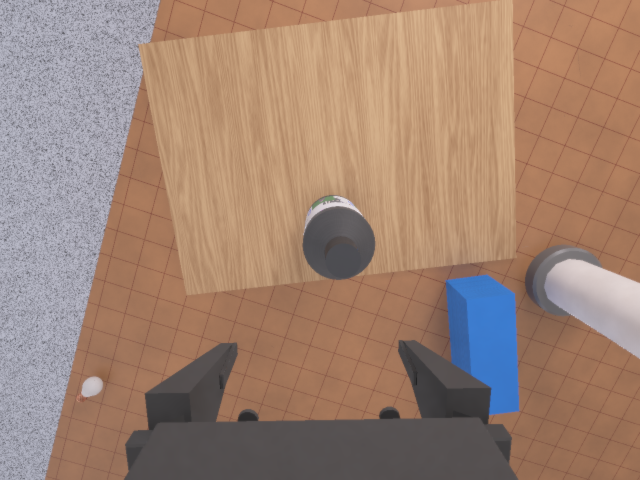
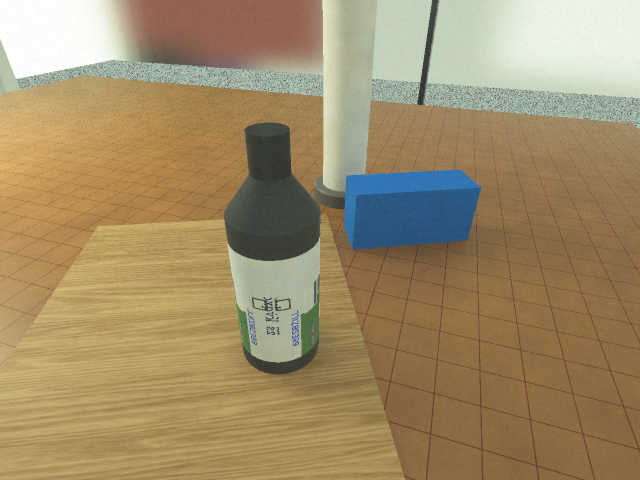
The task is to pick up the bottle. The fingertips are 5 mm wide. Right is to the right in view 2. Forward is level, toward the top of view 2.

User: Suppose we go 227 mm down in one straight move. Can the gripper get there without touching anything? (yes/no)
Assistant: no
